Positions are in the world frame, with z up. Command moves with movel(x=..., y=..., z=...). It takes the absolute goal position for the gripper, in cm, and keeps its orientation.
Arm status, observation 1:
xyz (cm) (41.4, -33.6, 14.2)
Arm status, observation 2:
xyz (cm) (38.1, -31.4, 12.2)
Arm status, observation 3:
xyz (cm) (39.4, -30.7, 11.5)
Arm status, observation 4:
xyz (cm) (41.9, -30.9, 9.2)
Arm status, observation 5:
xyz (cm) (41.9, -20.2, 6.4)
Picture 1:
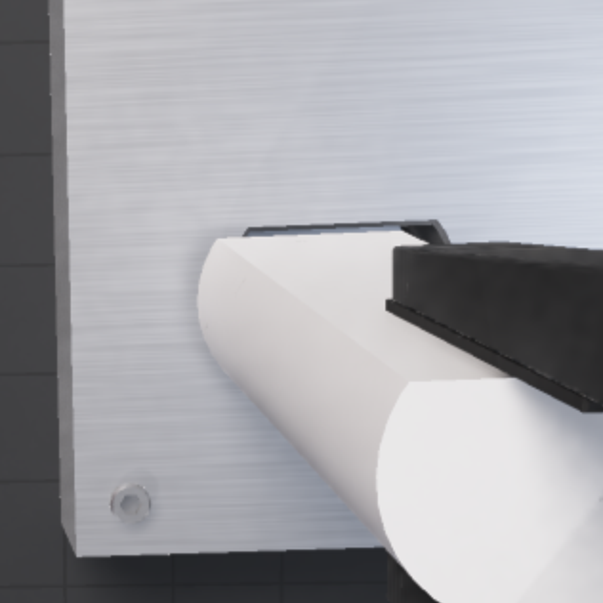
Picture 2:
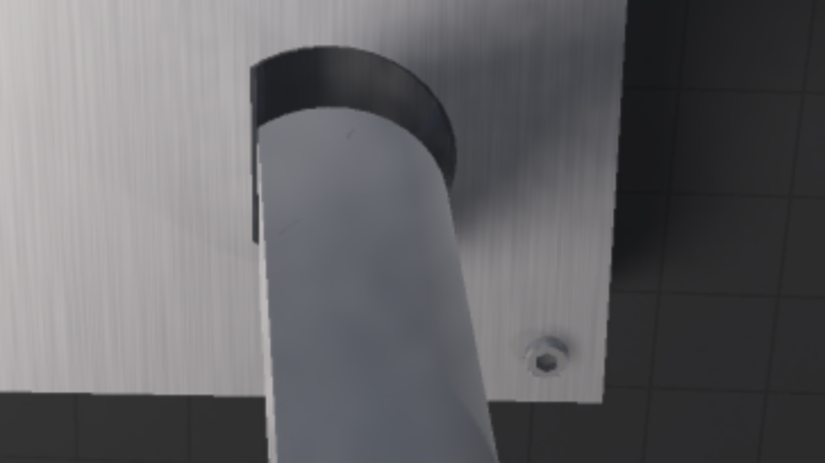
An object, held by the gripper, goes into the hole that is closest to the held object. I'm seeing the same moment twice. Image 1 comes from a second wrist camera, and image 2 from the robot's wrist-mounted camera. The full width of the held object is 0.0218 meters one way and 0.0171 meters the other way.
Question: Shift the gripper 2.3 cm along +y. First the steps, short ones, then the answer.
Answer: Now at (41.9, -20.2, 6.4)
Move by (0.0, 2.3, 0.0)
x: 41.9 + 0.0 = 41.9
y: -20.2 + 2.3 = -17.9
z: 6.4 + 0.0 = 6.4
Final answer: movel(x=41.9, y=-17.9, z=6.4)

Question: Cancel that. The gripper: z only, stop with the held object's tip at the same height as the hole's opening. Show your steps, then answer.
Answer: Now at (41.9, -20.2, 6.4)
Move by (0.0, 0.0, -0.3)
x: 41.9 + 0.0 = 41.9
y: -20.2 + 0.0 = -20.2
z: 6.4 - 0.3 = 6.1
Final answer: movel(x=41.9, y=-20.2, z=6.1)

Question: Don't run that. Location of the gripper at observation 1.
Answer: (41.4, -33.6, 14.2)
